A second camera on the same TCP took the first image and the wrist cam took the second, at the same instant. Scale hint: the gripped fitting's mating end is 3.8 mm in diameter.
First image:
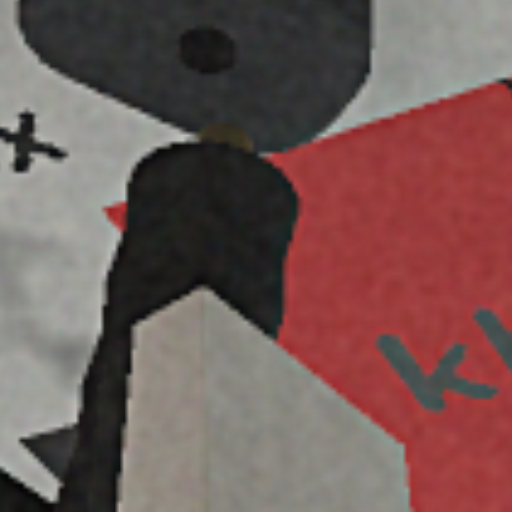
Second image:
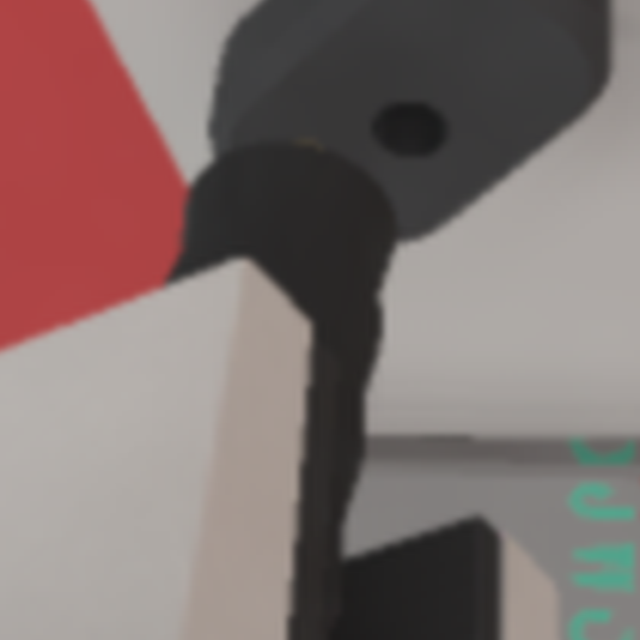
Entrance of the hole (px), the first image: (207, 50)
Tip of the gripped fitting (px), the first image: (224, 140)
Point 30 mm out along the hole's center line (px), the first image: (159, 414)
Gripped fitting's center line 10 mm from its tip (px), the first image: (202, 256)
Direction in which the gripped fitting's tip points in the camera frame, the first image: [0.14, -0.71, 0.69]
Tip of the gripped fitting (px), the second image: (303, 165)
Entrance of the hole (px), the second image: (410, 130)
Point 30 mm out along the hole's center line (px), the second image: (373, 556)
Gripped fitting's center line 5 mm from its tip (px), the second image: (290, 223)
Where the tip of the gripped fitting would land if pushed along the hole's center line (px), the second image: (307, 130)
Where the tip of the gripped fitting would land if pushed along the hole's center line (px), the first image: (227, 110)

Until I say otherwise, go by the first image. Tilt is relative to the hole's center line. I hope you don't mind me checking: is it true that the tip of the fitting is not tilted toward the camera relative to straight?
No

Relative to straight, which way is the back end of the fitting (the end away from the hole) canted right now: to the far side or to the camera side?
Far side

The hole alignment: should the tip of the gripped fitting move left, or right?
Left

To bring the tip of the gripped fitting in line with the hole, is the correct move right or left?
Left

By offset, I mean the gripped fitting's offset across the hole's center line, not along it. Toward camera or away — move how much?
5 mm toward the camera.

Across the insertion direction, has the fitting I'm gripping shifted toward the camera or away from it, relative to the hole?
It has shifted away from the camera.

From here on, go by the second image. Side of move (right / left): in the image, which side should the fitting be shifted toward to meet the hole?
Right
